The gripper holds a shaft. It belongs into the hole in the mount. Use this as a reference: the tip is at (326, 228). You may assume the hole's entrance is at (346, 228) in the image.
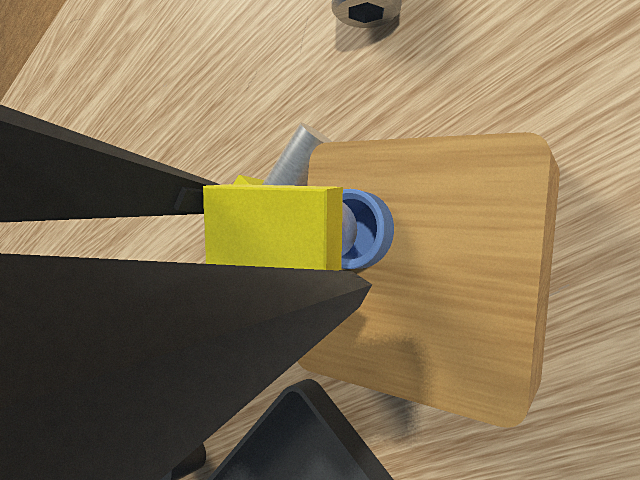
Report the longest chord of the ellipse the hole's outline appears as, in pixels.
61 px
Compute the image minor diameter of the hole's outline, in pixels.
53 px
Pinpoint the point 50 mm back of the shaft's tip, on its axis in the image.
(262, 255)
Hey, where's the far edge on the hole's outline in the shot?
(321, 226)
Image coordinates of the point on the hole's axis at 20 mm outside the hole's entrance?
(317, 225)
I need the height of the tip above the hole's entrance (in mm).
11.7 mm
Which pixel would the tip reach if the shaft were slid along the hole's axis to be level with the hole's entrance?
(343, 230)
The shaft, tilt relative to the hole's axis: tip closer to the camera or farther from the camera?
Farther
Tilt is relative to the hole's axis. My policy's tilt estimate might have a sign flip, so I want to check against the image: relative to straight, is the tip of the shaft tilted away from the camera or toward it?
The tip is tilted away from the camera.
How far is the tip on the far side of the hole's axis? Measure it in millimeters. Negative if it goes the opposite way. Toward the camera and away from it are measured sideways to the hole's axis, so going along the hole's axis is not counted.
+1.5
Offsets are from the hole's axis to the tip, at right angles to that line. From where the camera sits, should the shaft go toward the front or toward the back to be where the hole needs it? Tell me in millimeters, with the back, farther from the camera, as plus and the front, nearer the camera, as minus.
-1.5 mm
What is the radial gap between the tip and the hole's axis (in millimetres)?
1.6 mm
